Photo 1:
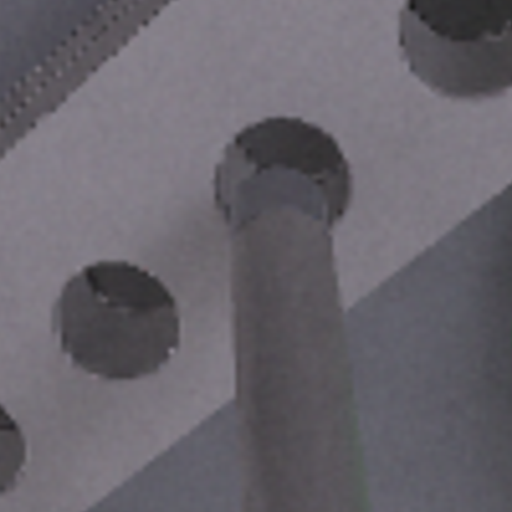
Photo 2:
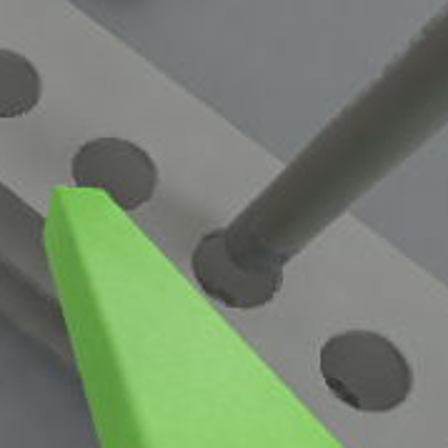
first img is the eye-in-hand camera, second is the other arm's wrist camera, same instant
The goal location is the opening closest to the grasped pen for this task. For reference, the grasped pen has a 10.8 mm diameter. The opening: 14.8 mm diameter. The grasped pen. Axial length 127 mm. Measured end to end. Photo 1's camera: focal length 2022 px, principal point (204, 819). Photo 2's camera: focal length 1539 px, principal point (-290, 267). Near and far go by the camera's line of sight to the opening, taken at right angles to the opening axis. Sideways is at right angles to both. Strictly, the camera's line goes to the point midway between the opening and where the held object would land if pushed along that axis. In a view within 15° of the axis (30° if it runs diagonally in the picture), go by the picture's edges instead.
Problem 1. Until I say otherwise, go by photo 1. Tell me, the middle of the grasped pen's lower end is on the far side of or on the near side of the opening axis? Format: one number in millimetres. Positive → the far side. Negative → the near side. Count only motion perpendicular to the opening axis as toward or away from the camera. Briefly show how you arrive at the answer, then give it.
Photo 1: leading end at (277, 212), opening at (283, 186)
Photo 2: leading end at (254, 246), opening at (236, 267)
Let g be the gap along the axis, d the offset away from photo 1's camera, and s the offset to the right in photo 1
s ≈ 0.0 mm
In photo 1 it looks 2.8 mm out along the axis: 0.37 g + 0.93 d = 2.8
In photo 2 it looks 4.4 mm out along the axis: 0.55 g - 0.45 d - 0.7 s = 4.4
Solving: g = 7.9 mm, d = -0.1 mm
Answer: -0.1
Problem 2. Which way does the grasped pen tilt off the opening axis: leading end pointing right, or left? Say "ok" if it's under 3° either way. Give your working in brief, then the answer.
Leading end at (277, 212)
50 mm back along its center line: (298, 432)
If it were straight, that would be at (231, 429)
The difference has a component of 66.4 px right
At about 11.2 px/mm, that's 66.4 / 11.2 = 5.9 mm
Its rear end leans asin(5.9 / 50) = 7° that way, so its leading end points left
Answer: Left
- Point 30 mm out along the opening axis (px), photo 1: (259, 299)
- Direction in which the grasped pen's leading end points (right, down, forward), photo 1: [-0.01, -0.63, 0.78]
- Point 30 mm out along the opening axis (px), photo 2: (305, 179)
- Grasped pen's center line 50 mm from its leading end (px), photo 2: (393, 115)
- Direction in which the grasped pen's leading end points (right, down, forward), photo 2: [-0.04, 0.34, 0.94]
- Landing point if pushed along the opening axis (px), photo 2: (237, 267)
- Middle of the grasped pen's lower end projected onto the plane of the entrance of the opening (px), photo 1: (283, 184)
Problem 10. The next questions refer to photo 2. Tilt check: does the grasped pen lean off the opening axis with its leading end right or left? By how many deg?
Left, 5°
